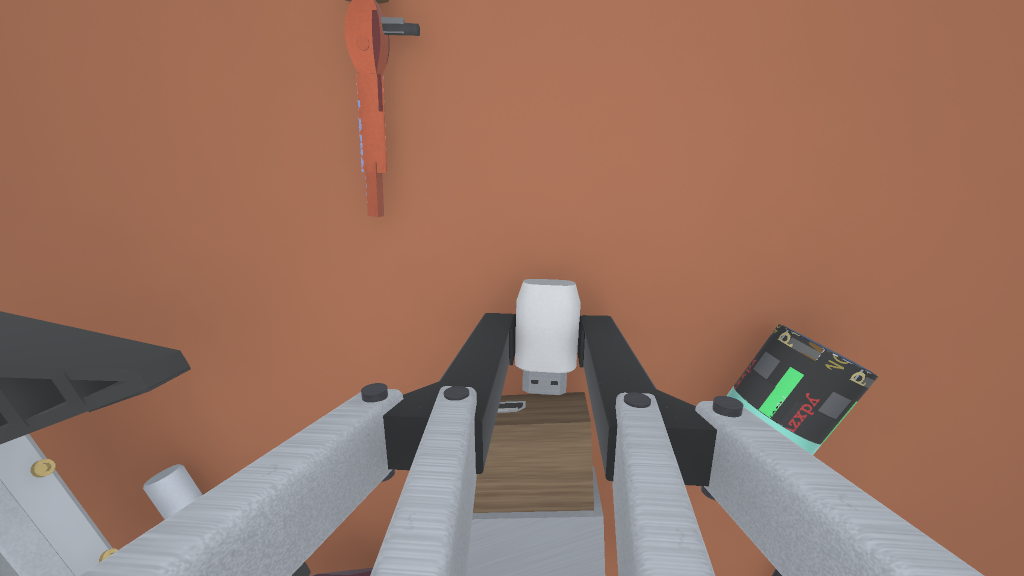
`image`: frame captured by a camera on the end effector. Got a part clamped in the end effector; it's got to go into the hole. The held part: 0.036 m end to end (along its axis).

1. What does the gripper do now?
Tilt the part's back end 6° left, pivoting on its tip. Move the part 14.4 mm left and 2.2 mm to the near side. Then slide it straight in.
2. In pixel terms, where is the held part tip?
(544, 391)
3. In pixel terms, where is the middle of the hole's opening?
(500, 407)
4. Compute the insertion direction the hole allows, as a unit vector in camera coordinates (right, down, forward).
[0.08, 0.96, 0.26]
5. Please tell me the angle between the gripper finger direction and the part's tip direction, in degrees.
90°
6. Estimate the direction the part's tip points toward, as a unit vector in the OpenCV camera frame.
[-0.03, 0.97, 0.26]
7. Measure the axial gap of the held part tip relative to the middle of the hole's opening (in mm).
3.0 mm
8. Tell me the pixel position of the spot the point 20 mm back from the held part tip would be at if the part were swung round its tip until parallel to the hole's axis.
(539, 333)
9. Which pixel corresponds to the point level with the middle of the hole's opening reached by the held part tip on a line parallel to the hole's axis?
(544, 399)
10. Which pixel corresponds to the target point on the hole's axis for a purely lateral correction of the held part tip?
(499, 398)
